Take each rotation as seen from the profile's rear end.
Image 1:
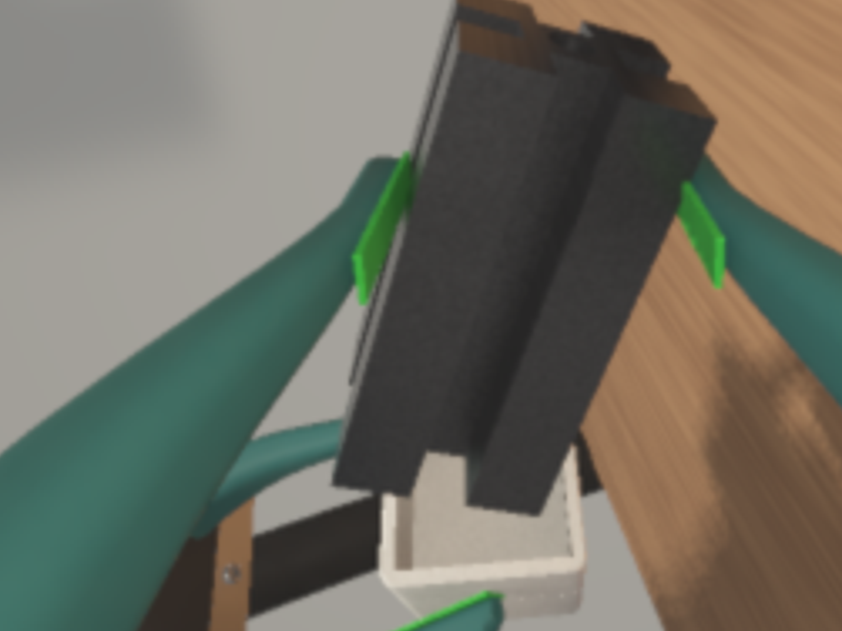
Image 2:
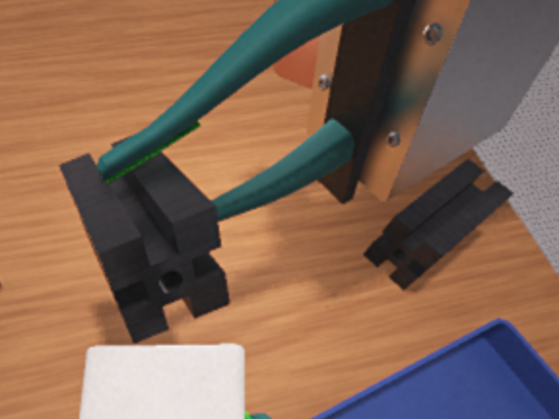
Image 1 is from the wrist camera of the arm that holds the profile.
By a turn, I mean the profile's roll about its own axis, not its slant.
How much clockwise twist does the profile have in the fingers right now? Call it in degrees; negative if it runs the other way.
-5
